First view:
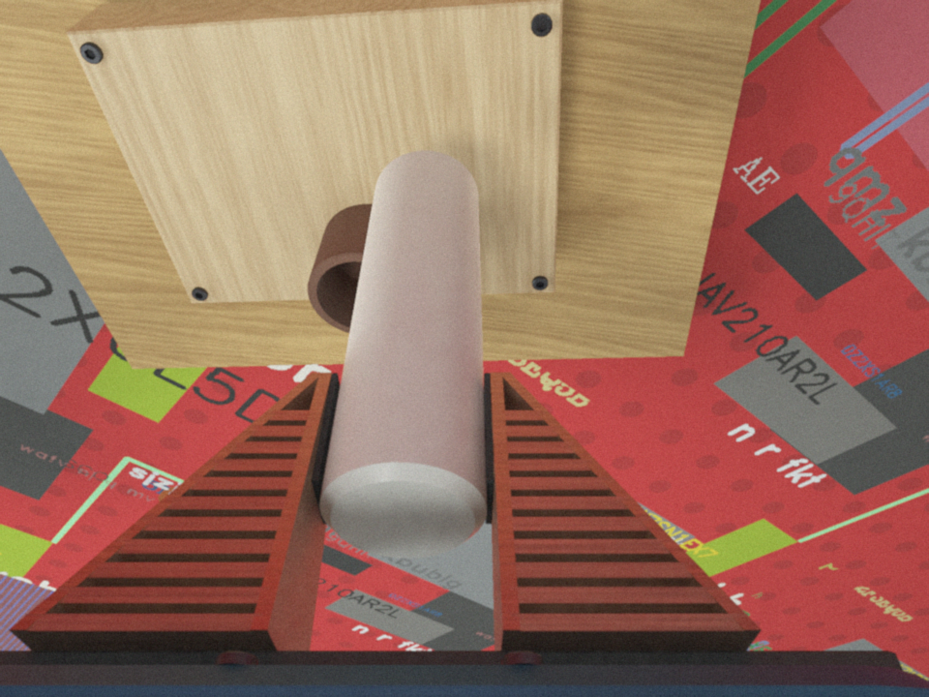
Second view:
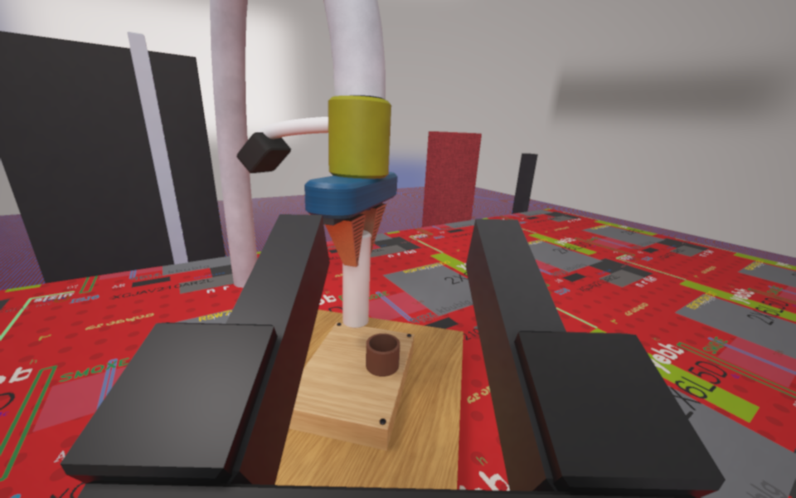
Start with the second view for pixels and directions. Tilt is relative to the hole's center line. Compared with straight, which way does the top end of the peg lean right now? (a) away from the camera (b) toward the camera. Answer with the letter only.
a
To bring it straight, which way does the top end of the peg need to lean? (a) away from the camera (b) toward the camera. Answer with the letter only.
b
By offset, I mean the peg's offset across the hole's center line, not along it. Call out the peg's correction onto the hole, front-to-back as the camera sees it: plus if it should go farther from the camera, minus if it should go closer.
-35 mm
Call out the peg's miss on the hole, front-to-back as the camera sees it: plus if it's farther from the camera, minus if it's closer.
+35 mm
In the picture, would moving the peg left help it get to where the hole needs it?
No
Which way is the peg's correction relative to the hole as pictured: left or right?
Right
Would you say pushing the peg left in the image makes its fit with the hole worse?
Yes
